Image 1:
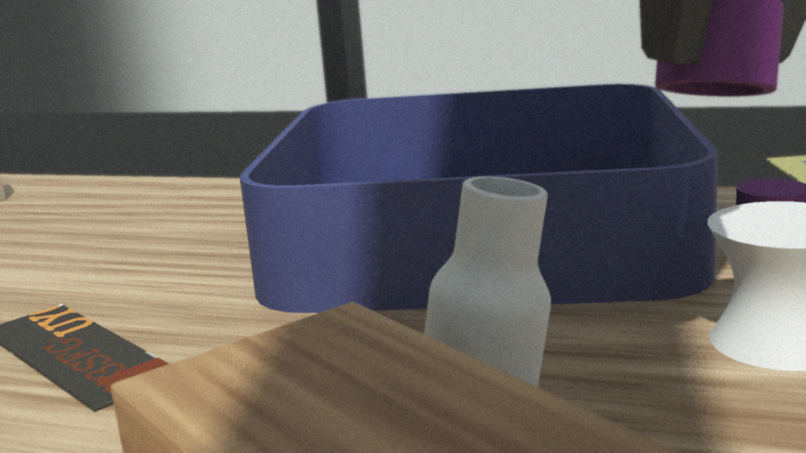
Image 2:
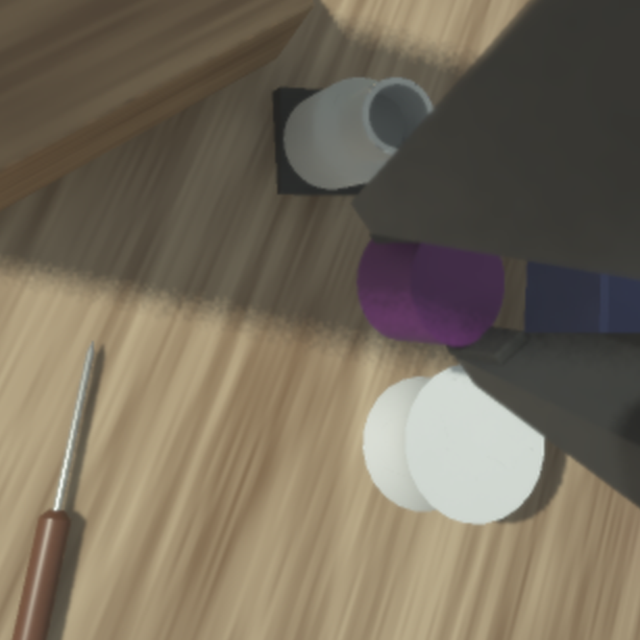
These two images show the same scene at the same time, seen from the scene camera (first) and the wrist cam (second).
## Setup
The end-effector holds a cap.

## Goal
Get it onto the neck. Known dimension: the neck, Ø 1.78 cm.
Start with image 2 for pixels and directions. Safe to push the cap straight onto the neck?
No. Swing the cap's back end 2° up in the image and 15° closer to the camera, pivoting on its leading end. Shift the cap 33.9 mm up in the image and 16.1 mm farther from the camera. Then push it straight on.
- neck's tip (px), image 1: (505, 187)
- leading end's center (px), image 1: (714, 89)
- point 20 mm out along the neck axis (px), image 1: (518, 91)
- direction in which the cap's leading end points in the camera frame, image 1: [-0.07, 1.00, 0.02]
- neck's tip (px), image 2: (399, 116)
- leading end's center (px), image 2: (403, 281)
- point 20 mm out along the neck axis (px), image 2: (436, 102)
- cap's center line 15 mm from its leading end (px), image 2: (455, 282)
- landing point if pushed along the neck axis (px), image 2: (358, 278)
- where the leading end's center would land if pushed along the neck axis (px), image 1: (689, 214)
